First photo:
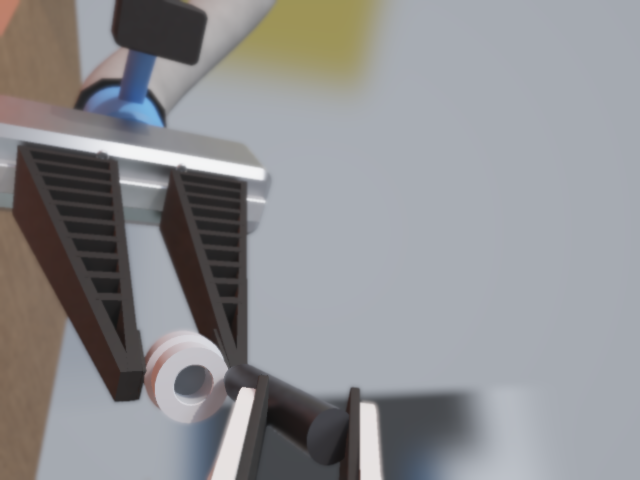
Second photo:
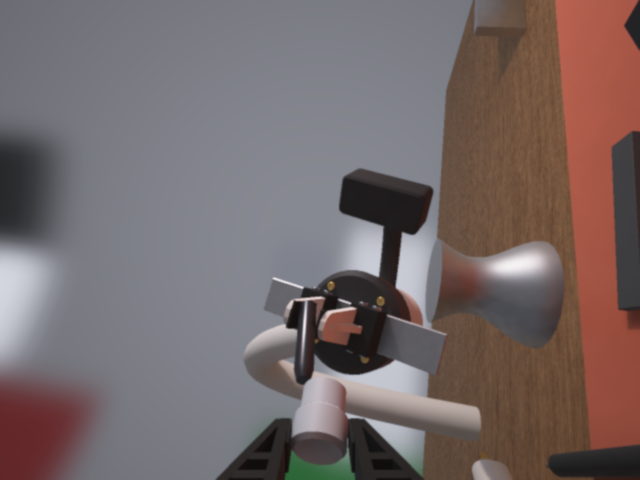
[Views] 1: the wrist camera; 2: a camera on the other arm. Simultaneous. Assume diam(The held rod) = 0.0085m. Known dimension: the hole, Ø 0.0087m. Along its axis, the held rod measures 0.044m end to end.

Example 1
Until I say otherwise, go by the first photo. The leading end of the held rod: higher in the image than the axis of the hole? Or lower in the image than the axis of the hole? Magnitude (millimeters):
Higher, 1.2 mm
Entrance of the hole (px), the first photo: x=193, y=384
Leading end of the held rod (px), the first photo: x=235, y=378
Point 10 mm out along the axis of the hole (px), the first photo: x=201, y=394
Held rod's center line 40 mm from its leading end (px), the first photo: x=319, y=429
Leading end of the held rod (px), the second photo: x=303, y=380
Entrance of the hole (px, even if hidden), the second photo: x=325, y=390
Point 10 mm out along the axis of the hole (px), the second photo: x=327, y=369
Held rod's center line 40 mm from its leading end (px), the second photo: x=307, y=311
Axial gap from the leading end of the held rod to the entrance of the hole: 2.5 mm
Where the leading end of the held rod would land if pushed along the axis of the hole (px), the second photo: x=302, y=385
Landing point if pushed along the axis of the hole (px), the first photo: x=233, y=376
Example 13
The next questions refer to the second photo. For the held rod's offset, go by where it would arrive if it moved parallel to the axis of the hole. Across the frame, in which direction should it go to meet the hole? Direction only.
right
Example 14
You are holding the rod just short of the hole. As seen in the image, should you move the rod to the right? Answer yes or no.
Yes
